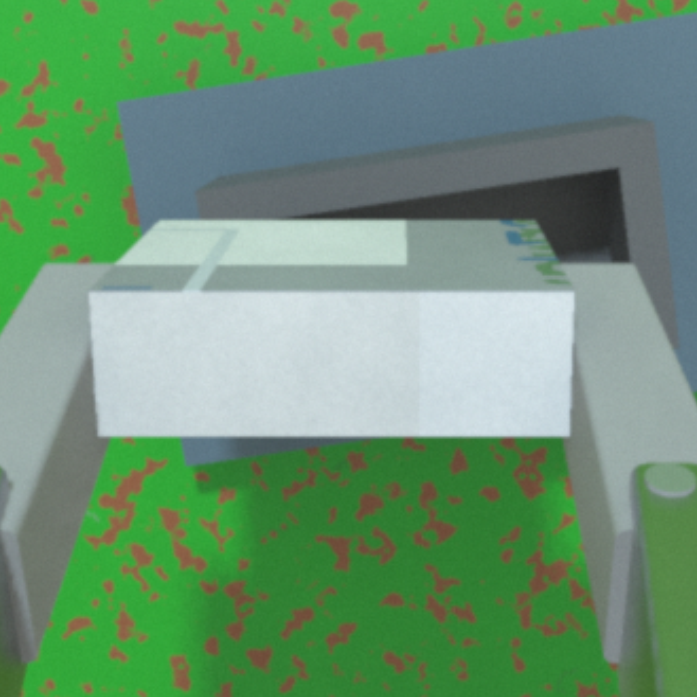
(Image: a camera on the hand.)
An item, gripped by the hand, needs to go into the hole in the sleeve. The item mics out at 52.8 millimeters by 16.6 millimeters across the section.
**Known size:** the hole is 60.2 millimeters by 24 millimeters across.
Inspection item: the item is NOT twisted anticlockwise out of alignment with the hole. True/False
True

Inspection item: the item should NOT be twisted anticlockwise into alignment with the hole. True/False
False

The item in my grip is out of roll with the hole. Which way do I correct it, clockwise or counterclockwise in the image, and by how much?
Counterclockwise, by 9°.

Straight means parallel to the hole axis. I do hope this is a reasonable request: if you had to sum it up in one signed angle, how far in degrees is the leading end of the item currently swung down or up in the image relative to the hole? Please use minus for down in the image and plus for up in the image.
+3°

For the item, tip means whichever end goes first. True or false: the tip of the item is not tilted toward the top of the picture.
False

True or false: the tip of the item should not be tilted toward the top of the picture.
True

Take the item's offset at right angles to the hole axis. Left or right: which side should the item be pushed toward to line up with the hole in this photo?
right

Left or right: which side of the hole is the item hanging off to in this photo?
left

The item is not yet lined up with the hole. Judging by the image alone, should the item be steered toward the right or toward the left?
Toward the right

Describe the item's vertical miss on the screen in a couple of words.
Too far up

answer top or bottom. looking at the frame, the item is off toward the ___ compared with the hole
top
